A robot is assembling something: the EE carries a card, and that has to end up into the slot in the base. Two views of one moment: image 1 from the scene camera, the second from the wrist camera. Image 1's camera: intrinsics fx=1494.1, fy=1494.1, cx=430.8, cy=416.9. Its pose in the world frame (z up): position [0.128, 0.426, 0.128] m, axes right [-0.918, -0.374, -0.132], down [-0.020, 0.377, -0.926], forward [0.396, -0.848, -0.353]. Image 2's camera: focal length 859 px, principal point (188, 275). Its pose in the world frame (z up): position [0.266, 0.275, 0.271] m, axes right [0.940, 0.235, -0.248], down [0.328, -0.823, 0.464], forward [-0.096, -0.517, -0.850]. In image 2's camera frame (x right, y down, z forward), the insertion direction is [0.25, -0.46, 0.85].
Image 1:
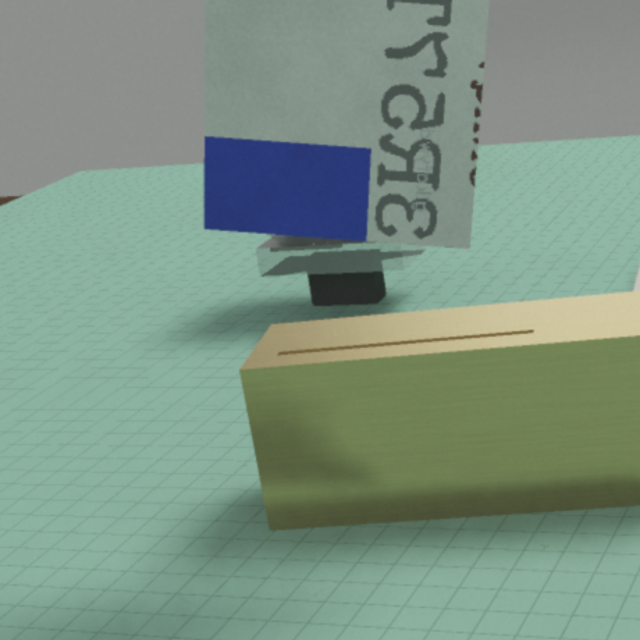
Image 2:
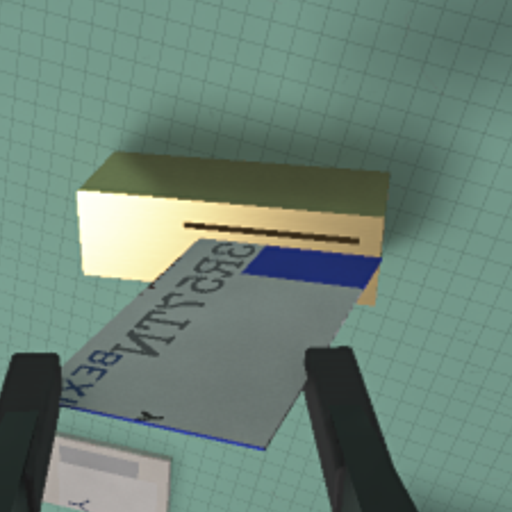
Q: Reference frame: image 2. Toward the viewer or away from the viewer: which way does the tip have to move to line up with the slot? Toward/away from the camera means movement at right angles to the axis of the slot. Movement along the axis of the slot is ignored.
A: away

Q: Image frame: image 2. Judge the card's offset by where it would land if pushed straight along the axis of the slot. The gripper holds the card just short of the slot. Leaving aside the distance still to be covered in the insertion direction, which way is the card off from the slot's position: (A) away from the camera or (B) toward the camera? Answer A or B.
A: B
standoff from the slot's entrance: 2.6 cm
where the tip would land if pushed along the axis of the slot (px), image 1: (355, 359)

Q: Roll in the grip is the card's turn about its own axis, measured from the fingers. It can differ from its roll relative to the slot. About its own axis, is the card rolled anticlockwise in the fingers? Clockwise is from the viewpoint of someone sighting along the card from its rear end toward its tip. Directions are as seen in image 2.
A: yes
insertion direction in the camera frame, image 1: [0.13, 0.93, 0.35]

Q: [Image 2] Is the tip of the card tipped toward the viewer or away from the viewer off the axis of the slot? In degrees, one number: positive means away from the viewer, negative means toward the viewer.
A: -3
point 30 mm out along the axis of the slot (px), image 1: (384, 204)
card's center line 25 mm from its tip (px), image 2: (253, 287)

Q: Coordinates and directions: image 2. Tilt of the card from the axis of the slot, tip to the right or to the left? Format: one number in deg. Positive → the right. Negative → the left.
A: +11

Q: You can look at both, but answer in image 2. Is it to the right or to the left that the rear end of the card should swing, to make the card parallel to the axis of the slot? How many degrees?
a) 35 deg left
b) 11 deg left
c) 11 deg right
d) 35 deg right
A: c
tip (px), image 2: (286, 248)
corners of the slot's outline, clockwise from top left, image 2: (183, 221), (359, 238), (358, 244), (183, 228)
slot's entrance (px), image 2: (269, 233)
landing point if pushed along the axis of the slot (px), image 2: (299, 211)
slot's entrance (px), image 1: (404, 342)

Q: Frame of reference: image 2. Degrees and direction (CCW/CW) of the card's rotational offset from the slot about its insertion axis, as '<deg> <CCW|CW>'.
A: 5 CCW

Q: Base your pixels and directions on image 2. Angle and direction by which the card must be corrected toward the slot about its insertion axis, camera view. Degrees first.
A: 5° clockwise
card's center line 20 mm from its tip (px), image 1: (341, 140)

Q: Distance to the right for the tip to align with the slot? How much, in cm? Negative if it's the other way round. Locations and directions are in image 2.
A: -0.6
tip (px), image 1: (336, 238)

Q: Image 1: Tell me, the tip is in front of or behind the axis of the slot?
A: in front

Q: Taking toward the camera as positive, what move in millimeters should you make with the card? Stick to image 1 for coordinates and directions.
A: -6 mm

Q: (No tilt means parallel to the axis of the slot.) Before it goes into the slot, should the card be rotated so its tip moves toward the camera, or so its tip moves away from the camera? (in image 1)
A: It should be rotated so its tip moves toward the camera.
